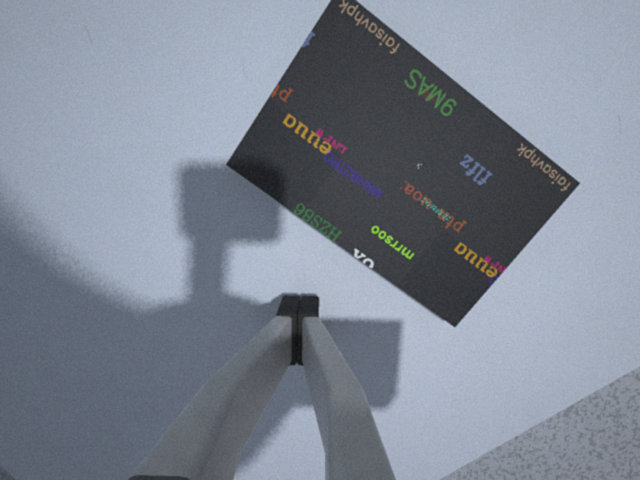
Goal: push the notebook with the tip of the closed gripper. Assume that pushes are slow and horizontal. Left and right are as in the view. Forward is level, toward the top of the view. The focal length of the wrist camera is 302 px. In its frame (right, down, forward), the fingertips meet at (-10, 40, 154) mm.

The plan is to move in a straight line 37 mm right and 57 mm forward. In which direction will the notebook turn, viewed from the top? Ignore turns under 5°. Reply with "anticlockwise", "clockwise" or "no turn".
no turn

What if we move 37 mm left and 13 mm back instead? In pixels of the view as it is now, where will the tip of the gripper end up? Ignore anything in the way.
(229, 341)

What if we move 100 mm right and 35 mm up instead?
(548, 358)

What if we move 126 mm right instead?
(550, 319)
